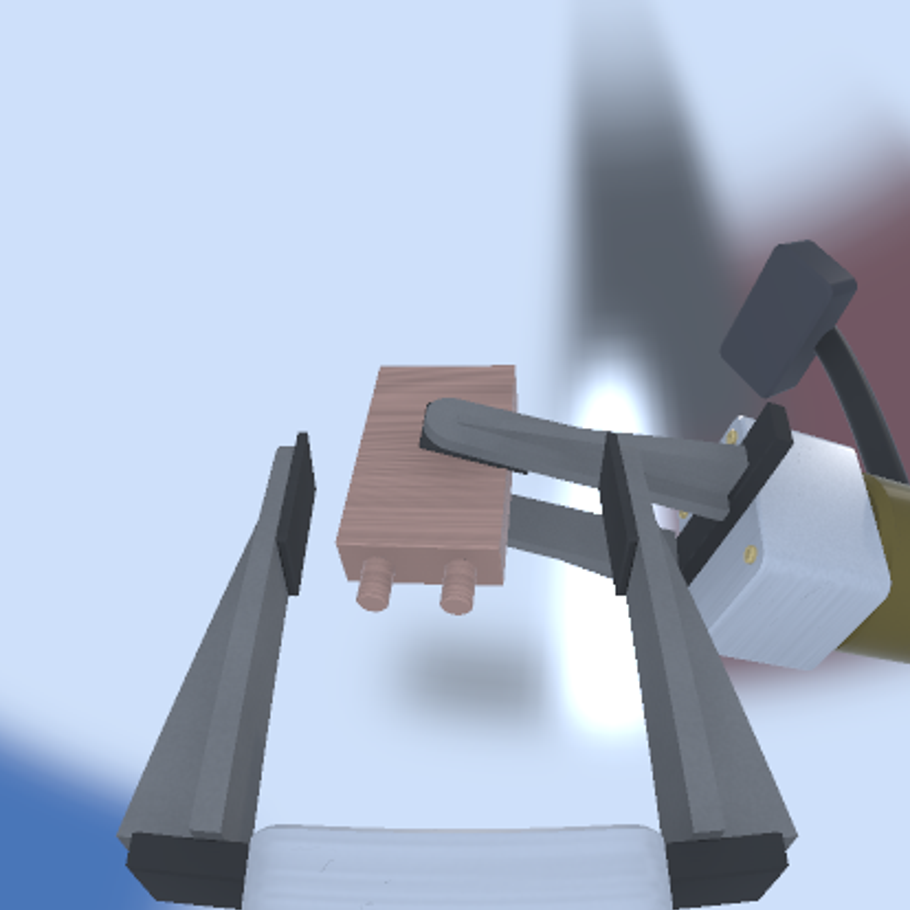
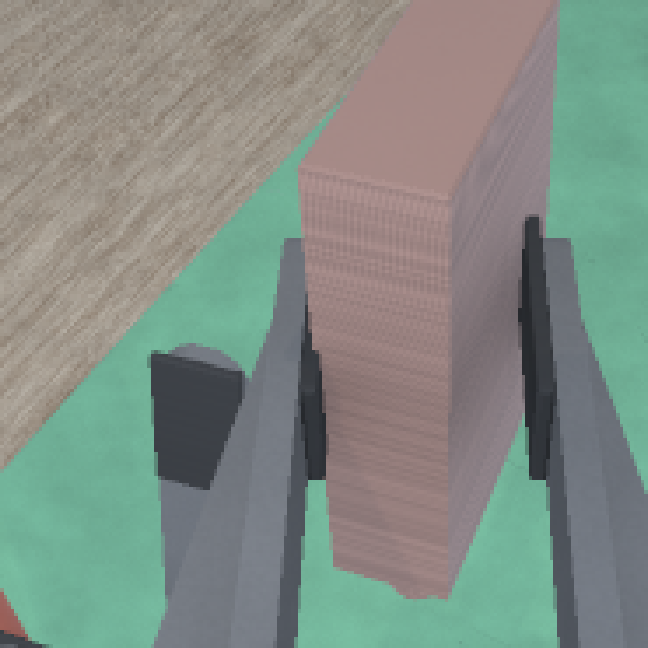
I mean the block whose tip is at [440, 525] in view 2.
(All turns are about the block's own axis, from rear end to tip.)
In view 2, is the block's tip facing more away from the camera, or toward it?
Away

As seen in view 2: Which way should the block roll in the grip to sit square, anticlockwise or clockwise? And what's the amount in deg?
Anticlockwise, 19°

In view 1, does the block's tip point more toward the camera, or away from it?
Toward
